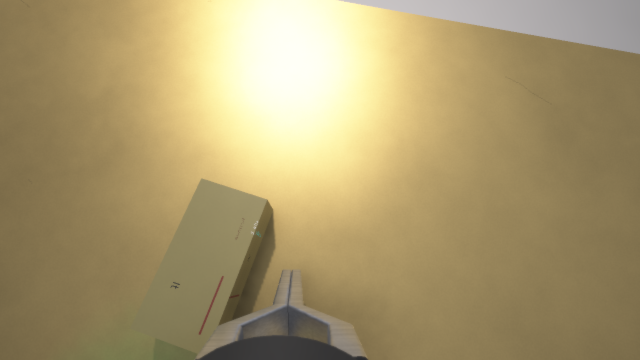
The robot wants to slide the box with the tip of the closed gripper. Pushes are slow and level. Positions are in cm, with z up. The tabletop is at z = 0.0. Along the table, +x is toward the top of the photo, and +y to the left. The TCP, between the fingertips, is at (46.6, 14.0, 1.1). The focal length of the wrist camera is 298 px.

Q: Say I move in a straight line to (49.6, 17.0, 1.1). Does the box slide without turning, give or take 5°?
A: No.
